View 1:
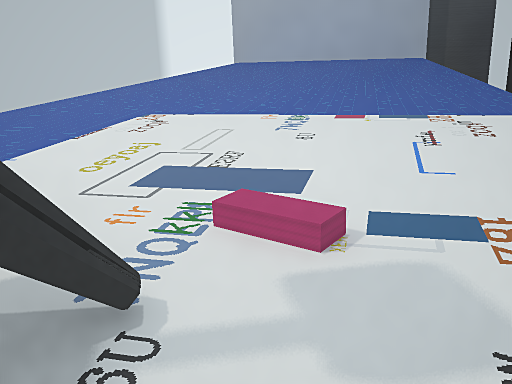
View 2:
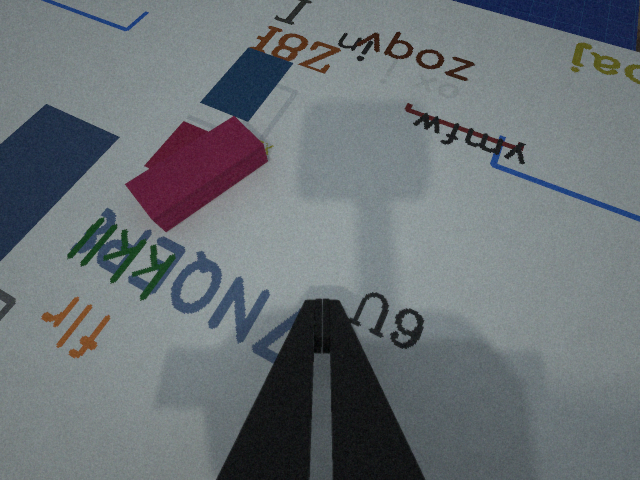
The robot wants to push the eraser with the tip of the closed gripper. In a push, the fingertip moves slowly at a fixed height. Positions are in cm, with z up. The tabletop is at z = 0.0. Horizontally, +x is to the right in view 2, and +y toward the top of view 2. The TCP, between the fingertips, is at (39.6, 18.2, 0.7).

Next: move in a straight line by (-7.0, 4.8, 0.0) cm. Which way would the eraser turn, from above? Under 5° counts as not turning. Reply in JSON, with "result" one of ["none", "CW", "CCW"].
{"result": "CW"}

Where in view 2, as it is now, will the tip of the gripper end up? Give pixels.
(155, 193)

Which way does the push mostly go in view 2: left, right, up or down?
left

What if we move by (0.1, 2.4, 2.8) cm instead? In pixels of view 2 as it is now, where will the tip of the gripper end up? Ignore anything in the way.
(325, 210)

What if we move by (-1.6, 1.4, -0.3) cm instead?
(280, 272)
